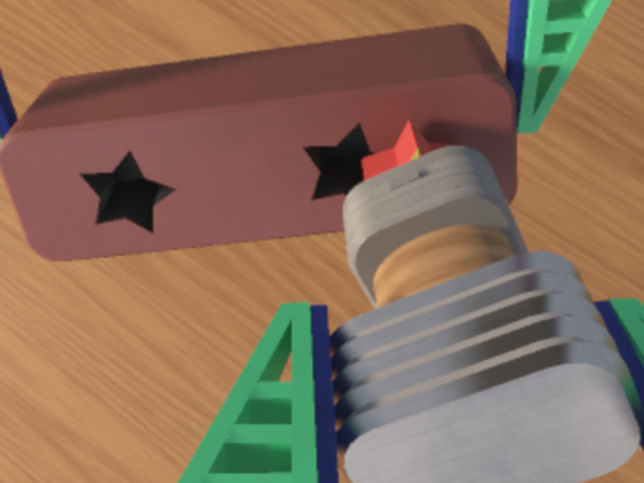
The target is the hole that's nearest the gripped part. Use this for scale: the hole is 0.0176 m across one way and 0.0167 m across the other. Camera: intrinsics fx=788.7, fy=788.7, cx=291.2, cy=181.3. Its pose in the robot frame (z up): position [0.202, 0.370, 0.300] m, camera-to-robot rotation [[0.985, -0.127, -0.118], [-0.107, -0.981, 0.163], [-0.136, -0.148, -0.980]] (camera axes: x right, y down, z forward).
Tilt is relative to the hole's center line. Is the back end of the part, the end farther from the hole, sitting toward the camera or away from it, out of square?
Away from it

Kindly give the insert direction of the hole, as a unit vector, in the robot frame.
[0.00, 0.61, -0.79]

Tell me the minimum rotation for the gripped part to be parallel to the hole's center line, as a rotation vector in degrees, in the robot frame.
[-3, -2, -1]
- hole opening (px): [348, 169]

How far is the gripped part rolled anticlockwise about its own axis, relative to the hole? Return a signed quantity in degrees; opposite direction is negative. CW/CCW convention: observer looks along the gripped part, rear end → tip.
+18.5
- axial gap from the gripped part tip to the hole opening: 0.7 mm
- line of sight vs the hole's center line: 28.1°
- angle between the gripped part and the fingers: 0.0°
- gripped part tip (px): [413, 164]
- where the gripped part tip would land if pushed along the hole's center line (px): [412, 162]
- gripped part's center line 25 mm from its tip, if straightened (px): [429, 245]

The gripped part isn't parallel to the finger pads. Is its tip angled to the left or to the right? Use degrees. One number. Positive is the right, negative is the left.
0.0

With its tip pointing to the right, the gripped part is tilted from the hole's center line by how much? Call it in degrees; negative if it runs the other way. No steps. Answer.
-2.2
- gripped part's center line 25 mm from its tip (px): [436, 251]
